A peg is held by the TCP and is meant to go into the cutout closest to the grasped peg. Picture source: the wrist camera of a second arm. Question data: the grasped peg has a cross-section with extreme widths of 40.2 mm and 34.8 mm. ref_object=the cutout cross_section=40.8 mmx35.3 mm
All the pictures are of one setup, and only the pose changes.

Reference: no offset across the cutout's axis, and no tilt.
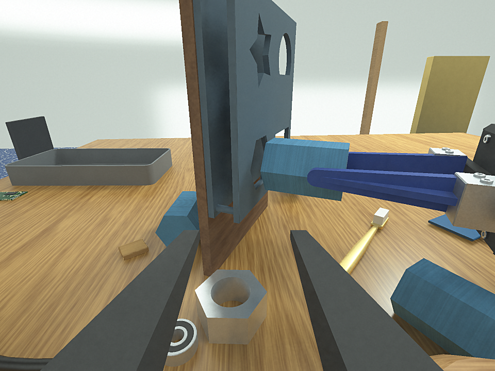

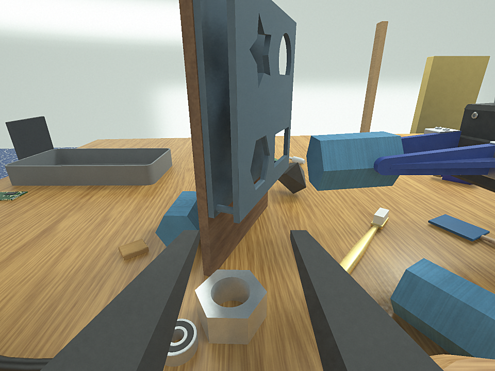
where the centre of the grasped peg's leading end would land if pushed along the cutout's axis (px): (262, 157)
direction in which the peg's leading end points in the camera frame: [-1.00, 0.07, -0.04]

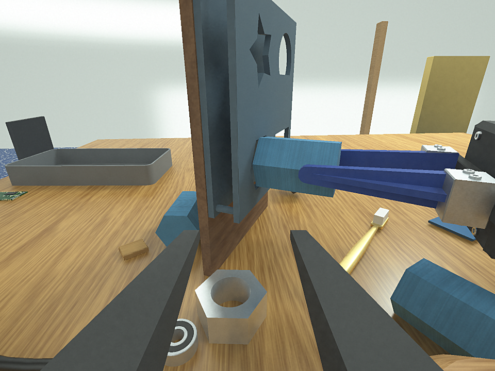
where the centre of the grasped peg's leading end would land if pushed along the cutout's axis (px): (260, 160)
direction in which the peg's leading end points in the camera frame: [-0.92, -0.14, 0.36]

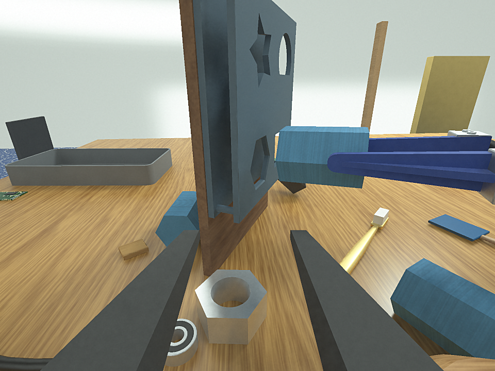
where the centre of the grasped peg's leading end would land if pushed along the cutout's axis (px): (260, 150)
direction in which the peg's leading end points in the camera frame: [-0.93, -0.10, 0.34]

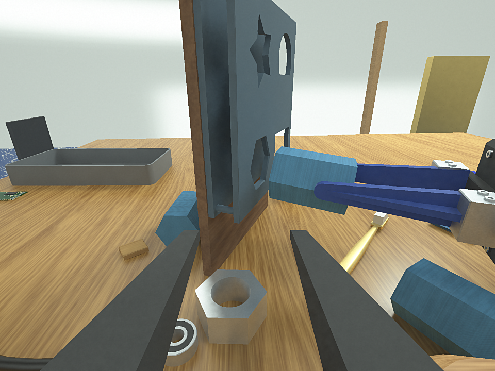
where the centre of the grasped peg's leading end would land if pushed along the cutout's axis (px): (260, 170)
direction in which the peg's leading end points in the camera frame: [-0.94, -0.21, 0.27]
